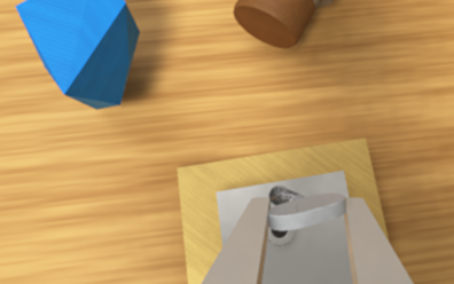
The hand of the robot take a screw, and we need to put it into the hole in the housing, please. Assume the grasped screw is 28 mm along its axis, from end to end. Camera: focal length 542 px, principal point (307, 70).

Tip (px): (277, 195)
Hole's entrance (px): (279, 229)
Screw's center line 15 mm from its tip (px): (297, 205)
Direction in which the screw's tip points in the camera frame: [-0.34, 0.06, 0.94]
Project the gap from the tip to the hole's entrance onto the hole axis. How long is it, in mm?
Unclear from nearly end-on: roughly 43 to 63 mm. A look from the side would settle it.
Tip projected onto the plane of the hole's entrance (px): (273, 219)
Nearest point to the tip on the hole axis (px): (285, 208)
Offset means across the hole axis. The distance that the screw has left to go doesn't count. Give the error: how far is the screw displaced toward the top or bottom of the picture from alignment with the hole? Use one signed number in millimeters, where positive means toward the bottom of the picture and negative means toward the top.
-3 mm
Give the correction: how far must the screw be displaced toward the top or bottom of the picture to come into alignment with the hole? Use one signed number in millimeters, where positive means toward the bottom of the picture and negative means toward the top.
+3 mm
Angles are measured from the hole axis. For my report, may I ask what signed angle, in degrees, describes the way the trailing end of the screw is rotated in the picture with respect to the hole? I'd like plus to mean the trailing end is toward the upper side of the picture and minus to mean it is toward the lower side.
-17°
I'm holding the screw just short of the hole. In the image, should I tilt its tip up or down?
Down
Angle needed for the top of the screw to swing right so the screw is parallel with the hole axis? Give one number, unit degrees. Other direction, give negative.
-16
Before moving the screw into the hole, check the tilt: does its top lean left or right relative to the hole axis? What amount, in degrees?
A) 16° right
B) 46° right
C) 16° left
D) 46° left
A
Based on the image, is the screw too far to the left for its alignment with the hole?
Yes
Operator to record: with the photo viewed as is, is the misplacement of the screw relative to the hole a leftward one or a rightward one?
Leftward
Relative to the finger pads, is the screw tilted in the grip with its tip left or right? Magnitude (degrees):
20° left
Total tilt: 24°
